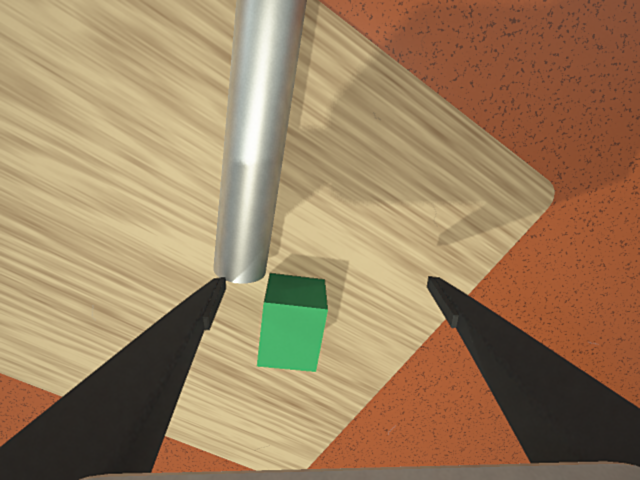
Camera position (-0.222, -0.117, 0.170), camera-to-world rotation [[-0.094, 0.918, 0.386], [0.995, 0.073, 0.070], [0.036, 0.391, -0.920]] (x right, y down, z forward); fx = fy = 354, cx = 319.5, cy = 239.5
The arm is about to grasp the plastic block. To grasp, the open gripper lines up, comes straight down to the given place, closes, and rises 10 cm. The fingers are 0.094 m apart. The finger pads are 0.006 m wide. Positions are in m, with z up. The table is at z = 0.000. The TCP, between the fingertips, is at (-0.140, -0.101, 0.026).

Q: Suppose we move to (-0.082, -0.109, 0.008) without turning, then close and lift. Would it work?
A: No

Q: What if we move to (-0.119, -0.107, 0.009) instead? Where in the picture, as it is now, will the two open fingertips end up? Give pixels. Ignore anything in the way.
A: (221, 300) and (397, 299)

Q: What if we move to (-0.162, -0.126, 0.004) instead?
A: (183, 218) and (372, 218)

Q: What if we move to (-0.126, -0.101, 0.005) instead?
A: (234, 286) and (409, 285)
